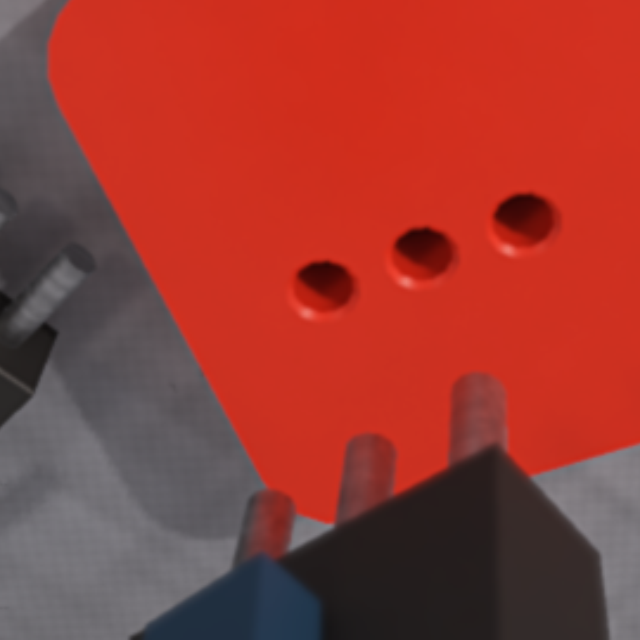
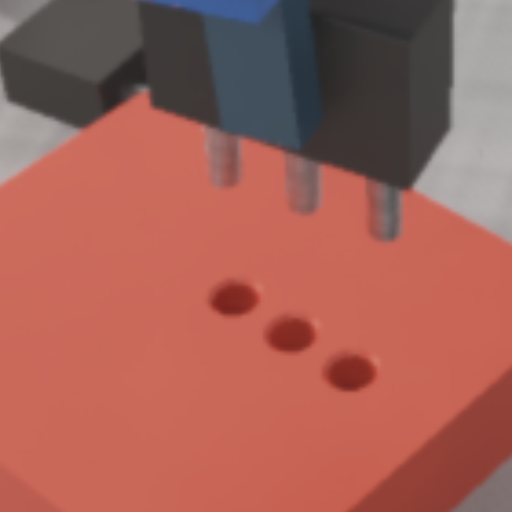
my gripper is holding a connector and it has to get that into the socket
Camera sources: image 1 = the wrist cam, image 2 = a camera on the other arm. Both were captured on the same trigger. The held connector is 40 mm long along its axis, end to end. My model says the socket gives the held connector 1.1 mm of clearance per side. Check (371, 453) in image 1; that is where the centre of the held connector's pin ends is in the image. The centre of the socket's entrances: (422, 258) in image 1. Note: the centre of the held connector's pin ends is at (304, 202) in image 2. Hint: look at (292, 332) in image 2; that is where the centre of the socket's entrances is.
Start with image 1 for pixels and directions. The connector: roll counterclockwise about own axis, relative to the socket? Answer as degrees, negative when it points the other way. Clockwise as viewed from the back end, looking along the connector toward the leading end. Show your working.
Across its leading end, its midline runs from (254, 517) to (498, 382)
Matched to the socket, that would run from (229, 485) to (521, 418)
So it's rolled about 18° counterclockwise
Answer: 18

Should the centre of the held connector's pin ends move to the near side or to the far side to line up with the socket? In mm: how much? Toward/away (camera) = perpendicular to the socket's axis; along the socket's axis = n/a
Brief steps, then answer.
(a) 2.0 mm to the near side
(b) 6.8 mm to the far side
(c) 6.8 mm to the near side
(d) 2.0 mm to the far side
Image 1: leading end at (371, 453), socket at (422, 258)
Image 2: leading end at (304, 202), socket at (292, 332)
Let g be the gap along the axis, d the offset away from image 1's camera, and s the offset to the right in image 1
s ≈ -6.1 mm
In image 1 it looks 17.0 mm out along the axis: 0.54 g + 0.84 d + 0.04 s = 17.0
In image 2 it looks 4.1 mm across the axis (right is positive): 0.93 d - 0.36 s = 4.1
Solving: g = 28.7 mm, d = 2.0 mm
Answer: a

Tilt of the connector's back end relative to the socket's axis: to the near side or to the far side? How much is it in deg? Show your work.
If it were straight, the connector would be seen about 42° from end-on
It's seen about 44° from end-on
Its back end leans 44 - 42 = 2° to the far side, so its leading end points to the near side
Answer: Far side, 2°

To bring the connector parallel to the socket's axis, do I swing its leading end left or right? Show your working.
Leading end at (371, 453)
10 mm back along its center line: (360, 540)
If it were straight, that would be at (371, 537)
The difference has a component of 11.6 px left
At about 12.1 px/mm, that's 11.6 / 12.1 = 1.0 mm
Its back end leans asin(1.0 / 10) = 6° that way, so its leading end points right
Answer: Left

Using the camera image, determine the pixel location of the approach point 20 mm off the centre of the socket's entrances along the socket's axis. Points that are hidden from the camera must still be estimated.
(432, 371)

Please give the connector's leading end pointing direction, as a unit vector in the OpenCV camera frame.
[0.09, -0.42, 0.90]

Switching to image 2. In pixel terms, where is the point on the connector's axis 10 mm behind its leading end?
(302, 149)

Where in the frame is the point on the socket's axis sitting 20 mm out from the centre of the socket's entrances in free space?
(277, 230)

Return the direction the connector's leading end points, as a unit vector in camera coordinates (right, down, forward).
[-0.03, 0.73, 0.68]

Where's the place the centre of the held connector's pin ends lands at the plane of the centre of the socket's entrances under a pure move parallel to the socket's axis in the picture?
(324, 351)

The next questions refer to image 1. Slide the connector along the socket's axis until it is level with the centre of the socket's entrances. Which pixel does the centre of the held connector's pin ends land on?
(369, 276)

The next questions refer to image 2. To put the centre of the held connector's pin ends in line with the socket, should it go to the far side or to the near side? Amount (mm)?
Far side, 4.9 mm

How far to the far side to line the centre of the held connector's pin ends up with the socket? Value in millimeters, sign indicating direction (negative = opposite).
4.9
